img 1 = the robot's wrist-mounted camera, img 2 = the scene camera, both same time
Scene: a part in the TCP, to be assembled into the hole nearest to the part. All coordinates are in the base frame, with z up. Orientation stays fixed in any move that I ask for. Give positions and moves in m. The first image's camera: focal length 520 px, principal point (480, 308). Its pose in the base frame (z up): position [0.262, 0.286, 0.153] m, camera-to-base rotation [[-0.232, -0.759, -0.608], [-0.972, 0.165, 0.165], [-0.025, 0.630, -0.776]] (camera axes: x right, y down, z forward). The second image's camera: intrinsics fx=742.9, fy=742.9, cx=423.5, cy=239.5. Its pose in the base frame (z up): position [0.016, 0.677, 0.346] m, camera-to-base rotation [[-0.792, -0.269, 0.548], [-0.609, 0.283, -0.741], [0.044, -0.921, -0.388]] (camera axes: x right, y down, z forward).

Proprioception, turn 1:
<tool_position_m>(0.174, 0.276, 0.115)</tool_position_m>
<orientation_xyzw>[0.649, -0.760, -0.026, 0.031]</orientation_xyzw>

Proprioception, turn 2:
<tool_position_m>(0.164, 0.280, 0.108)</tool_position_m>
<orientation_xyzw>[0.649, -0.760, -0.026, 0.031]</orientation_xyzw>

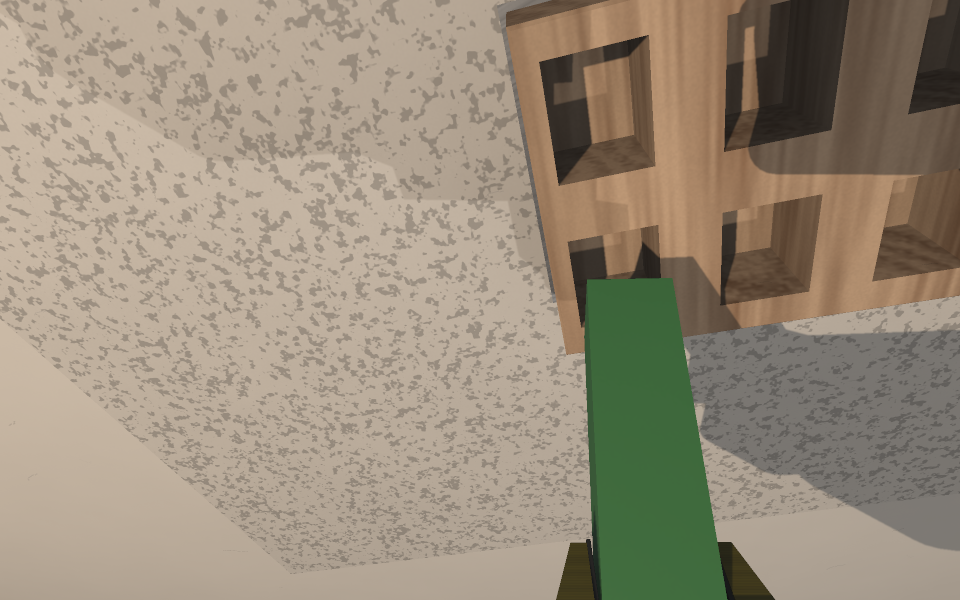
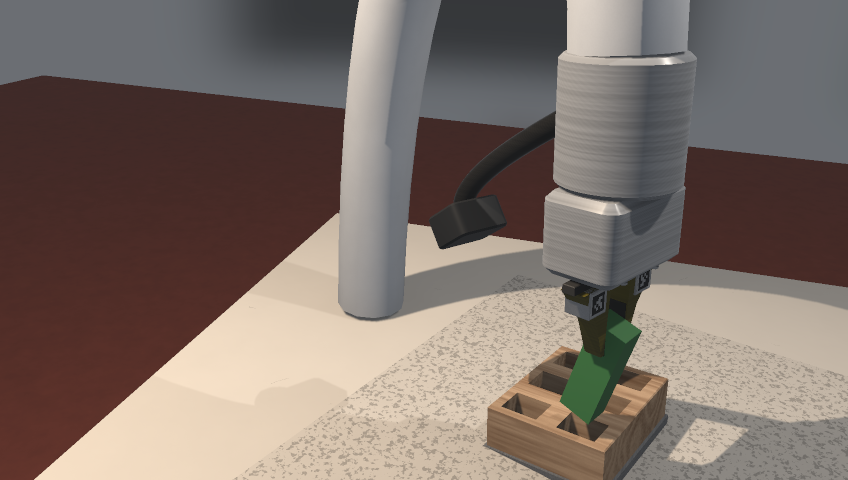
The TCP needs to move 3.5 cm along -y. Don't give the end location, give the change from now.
(0.000, -0.035, 0.000)
